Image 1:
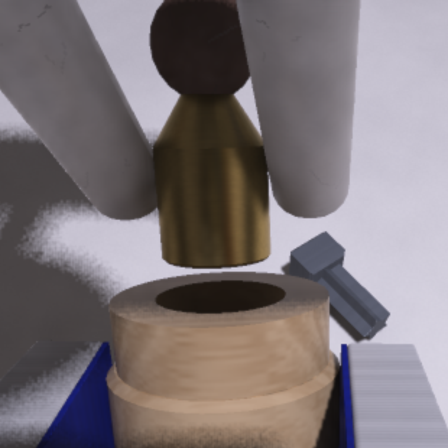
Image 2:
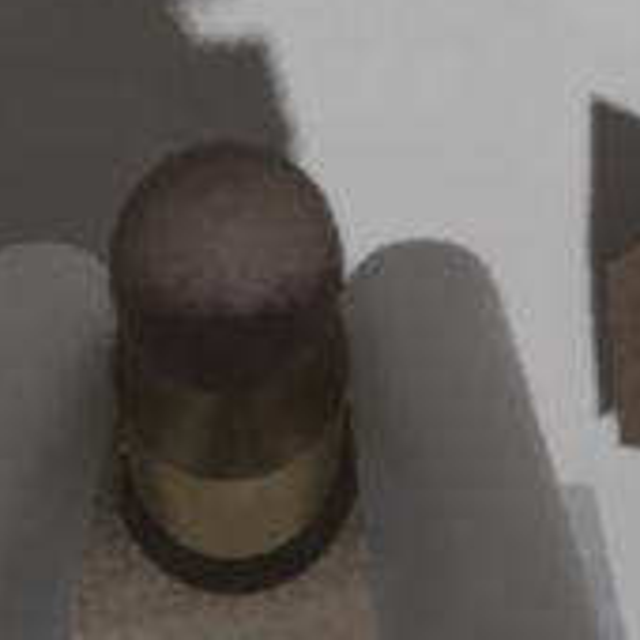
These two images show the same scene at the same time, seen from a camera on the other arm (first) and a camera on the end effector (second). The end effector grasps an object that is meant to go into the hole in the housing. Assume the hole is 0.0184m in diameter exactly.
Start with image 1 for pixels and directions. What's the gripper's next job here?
It's lined up and straight, so push it straight in.
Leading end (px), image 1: (217, 258)
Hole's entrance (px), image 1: (221, 295)
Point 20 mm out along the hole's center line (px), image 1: (212, 148)
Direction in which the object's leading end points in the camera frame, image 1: [0.01, 0.95, 0.33]
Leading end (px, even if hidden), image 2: (234, 438)
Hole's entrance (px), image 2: (235, 451)
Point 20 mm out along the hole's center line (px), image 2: (231, 337)
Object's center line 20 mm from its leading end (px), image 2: (228, 315)
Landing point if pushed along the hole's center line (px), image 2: (235, 466)
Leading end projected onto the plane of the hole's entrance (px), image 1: (219, 297)
